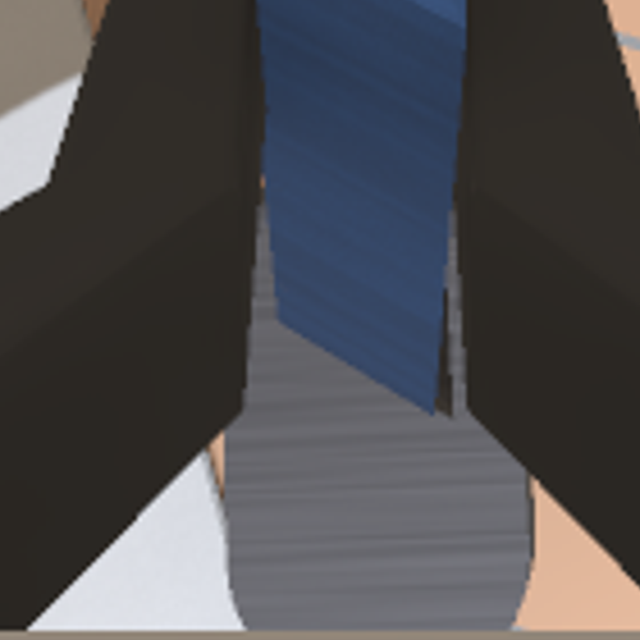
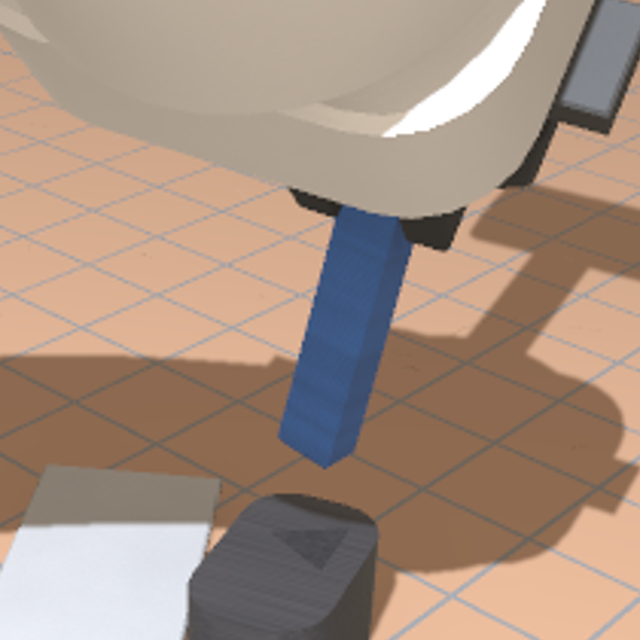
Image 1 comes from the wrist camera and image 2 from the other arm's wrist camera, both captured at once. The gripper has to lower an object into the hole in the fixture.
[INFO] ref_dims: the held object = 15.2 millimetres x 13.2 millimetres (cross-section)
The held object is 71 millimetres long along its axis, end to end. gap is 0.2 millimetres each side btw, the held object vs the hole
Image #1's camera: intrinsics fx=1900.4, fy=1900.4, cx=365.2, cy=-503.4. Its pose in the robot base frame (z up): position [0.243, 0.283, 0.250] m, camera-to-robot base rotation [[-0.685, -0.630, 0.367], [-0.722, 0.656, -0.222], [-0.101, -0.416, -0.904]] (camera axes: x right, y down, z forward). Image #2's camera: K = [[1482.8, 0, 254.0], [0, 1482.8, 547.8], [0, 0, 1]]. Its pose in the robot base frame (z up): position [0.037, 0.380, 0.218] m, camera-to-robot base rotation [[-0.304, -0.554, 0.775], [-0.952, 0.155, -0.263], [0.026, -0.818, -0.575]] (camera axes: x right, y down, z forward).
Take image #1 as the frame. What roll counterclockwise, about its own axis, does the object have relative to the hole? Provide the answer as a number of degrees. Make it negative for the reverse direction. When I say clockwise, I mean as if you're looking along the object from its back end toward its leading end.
-1
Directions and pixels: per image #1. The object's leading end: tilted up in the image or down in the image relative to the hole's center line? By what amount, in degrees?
down, 17 degrees
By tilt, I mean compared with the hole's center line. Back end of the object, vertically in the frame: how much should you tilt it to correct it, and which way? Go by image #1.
17°, down
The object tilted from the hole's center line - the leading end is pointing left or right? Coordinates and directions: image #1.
left
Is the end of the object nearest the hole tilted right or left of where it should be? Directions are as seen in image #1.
left
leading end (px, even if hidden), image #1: [380, 325]
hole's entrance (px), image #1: [400, 329]
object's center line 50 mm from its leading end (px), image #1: [384, 64]
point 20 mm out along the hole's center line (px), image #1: [381, 324]
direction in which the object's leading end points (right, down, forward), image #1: [0.00, 0.67, 0.74]
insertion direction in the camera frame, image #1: [0.10, 0.42, 0.90]
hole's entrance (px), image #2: [313, 543]
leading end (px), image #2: [318, 456]
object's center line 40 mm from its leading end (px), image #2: [376, 247]
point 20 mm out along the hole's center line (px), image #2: [319, 455]
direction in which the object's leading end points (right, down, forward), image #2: [-0.24, 0.90, 0.36]
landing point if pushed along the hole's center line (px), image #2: [313, 543]
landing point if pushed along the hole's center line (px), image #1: [399, 330]
